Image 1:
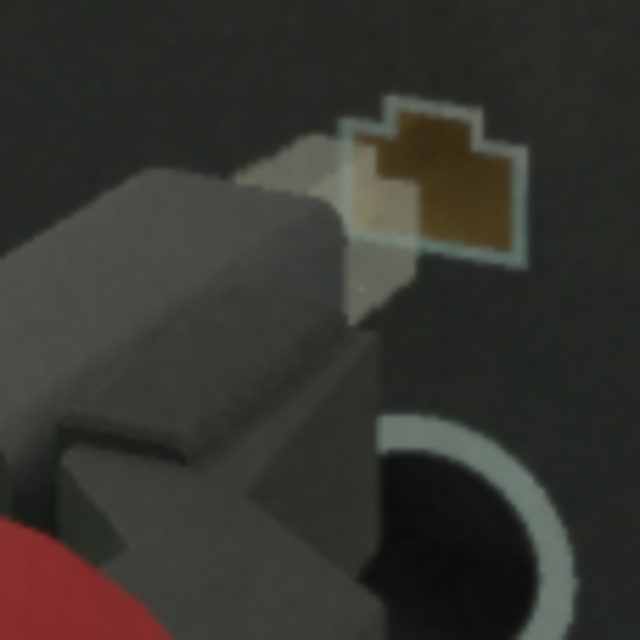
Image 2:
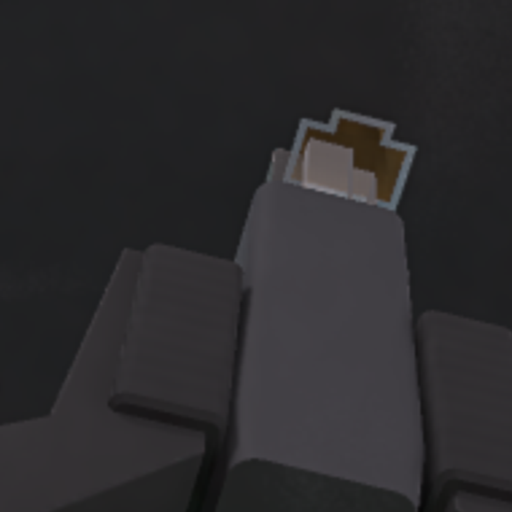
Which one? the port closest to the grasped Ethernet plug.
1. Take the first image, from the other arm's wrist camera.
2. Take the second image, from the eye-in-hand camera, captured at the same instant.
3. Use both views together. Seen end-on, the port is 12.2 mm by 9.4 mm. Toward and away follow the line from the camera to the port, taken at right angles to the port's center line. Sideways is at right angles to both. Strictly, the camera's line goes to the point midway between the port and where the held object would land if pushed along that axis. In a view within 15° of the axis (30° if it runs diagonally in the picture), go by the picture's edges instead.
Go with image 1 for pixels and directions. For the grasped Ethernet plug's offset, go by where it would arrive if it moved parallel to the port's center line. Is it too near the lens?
No
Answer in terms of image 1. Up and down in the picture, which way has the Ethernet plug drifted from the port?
Up
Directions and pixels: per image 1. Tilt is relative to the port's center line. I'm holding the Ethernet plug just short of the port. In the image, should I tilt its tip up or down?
Up
